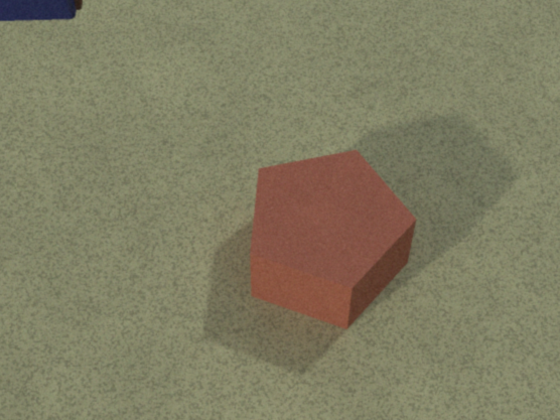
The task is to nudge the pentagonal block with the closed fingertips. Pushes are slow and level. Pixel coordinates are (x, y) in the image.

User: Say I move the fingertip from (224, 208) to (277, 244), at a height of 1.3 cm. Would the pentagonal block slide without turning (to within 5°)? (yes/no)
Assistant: no
